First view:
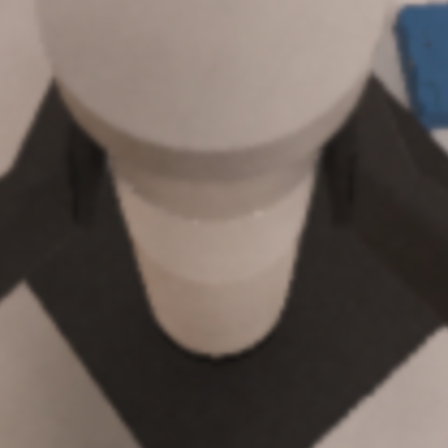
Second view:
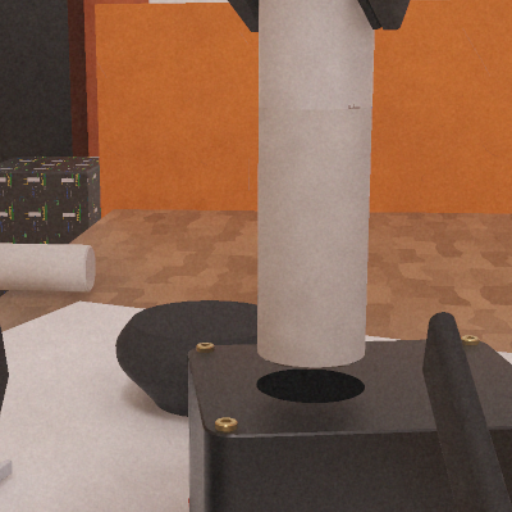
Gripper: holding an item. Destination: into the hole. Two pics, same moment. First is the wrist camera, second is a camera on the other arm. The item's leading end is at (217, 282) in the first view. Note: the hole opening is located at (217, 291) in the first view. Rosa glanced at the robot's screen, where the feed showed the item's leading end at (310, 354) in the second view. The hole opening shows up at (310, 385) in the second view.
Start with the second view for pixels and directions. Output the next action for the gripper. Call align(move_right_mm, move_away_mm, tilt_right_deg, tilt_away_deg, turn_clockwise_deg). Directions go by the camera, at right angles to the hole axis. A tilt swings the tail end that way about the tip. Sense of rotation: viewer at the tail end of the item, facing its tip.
align(0.0, 0.0, 0, 0, 0)
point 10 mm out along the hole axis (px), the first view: (217, 280)
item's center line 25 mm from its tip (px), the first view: (216, 252)
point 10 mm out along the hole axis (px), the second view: (310, 349)
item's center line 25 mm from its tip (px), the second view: (312, 263)
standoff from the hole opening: 8.5 mm
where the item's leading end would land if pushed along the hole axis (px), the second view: (310, 385)
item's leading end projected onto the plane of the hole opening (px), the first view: (217, 291)

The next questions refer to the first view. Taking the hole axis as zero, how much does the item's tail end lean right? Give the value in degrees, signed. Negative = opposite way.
0
